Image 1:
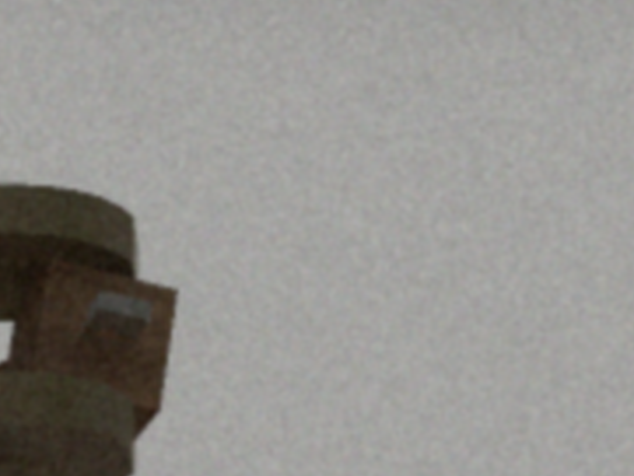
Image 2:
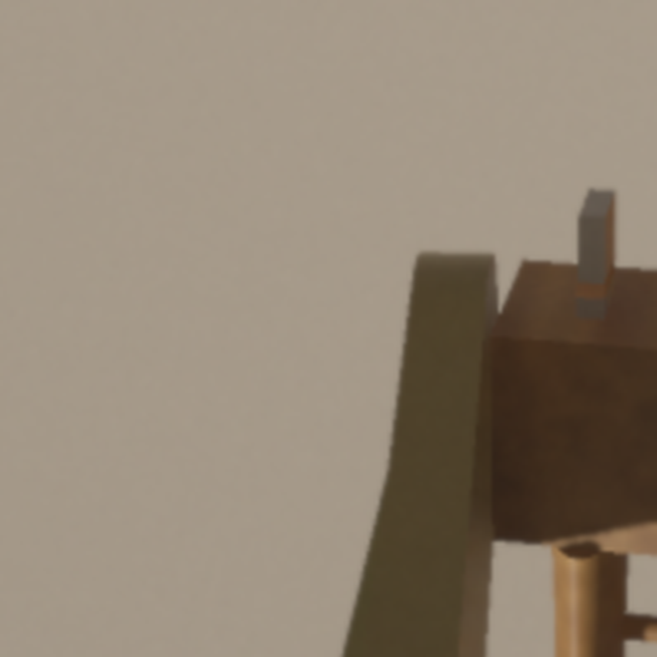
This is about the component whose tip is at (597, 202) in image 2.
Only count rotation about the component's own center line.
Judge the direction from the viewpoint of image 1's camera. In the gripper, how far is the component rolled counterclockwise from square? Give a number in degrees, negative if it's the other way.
-7
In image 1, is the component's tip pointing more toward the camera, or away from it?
Toward
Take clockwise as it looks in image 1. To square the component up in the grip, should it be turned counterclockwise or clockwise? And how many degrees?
Counterclockwise, 7°
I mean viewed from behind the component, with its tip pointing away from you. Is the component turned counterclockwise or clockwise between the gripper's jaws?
Counterclockwise
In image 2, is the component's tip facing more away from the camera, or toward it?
Toward
